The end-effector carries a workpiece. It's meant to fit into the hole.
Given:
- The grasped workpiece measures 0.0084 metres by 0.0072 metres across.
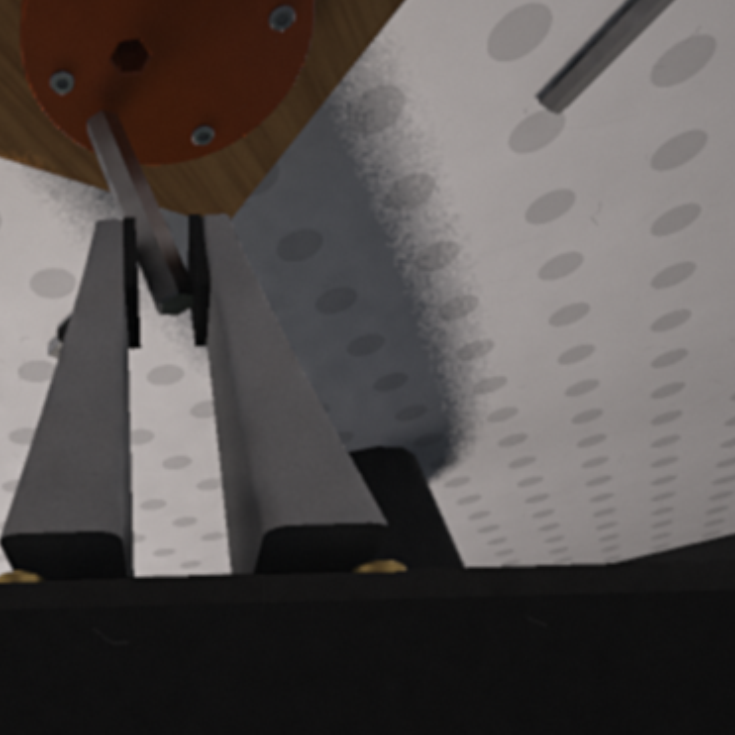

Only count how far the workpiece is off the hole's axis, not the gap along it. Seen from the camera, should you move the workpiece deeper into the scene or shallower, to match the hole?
Shallower
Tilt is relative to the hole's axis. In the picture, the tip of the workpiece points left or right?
left
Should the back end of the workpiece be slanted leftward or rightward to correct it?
It should be slanted leftward.
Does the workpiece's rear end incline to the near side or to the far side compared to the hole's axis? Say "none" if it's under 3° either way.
far side
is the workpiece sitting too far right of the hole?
no
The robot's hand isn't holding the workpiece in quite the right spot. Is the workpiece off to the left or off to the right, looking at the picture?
It's off to the left.
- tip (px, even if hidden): x=102, y=122
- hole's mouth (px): x=130, y=57
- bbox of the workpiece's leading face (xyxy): [89, 110, 115, 134]
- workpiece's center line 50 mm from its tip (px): x=170, y=287
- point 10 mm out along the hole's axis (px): x=135, y=81
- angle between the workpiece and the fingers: 17°
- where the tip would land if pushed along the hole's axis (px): x=101, y=115
